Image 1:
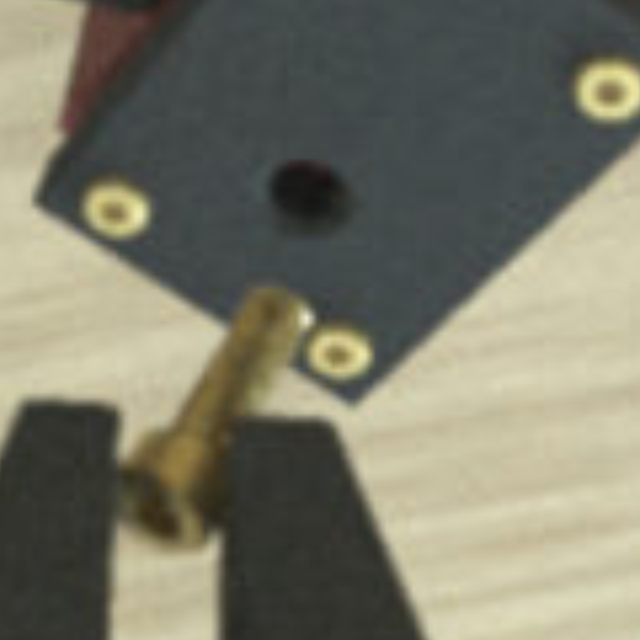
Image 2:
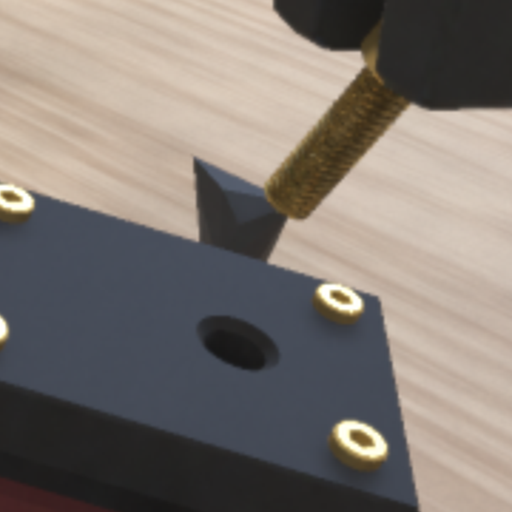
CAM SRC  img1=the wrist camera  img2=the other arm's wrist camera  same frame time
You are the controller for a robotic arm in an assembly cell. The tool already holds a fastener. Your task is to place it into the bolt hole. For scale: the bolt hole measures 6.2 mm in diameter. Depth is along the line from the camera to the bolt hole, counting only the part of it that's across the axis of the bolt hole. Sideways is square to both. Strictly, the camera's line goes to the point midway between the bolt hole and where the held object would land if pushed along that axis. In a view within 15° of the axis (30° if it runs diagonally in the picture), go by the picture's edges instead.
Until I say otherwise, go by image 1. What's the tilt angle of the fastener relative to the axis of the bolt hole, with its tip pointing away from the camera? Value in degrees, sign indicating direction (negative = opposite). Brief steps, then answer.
If it were straight, the fastener would be seen about 41° from end-on
It's seen about 49° from end-on
Its back end leans 49 - 41 = 8° farther from the camera, so its tip points closer to the camera
Answer: -8
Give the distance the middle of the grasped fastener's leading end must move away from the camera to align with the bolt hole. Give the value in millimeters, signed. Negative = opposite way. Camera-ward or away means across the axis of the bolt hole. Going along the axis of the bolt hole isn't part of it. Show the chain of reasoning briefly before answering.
Image 1: tip at (279, 311), bolt hole at (302, 197)
Image 2: tip at (286, 200), bolt hole at (238, 342)
Let g be the gap along the axis, d the offset away from image 1's camera, and s the offset to the right in image 1
s ≈ -0.1 mm
In image 1 it looks 8.5 mm out along the axis: 0.61 g + 0.79 d = 8.5
In image 2 it looks 13.2 mm out along the axis: 0.85 g + 0.35 d + 0.4 s = 13.2
Solving: g = 16.3 mm, d = -1.9 mm
Answer: 1.9
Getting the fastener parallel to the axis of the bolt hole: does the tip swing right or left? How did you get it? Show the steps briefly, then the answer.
Tip at (279, 311)
20 mm back along its center line: (160, 509)
If it were straight, that would be at (240, 510)
The difference has a component of 78.6 px left
At about 15.3 px/mm, that's 78.6 / 15.3 = 5.1 mm
Its back end leans asin(5.1 / 20) = 15° that way, so its tip points right
Answer: Left
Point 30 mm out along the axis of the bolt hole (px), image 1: (251, 461)
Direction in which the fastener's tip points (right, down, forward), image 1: [0.43, -0.54, 0.72]
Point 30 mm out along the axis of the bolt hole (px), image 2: (362, 66)
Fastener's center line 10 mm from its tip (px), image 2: (353, 124)
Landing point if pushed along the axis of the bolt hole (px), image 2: (222, 343)
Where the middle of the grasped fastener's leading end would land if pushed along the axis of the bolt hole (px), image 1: (305, 180)
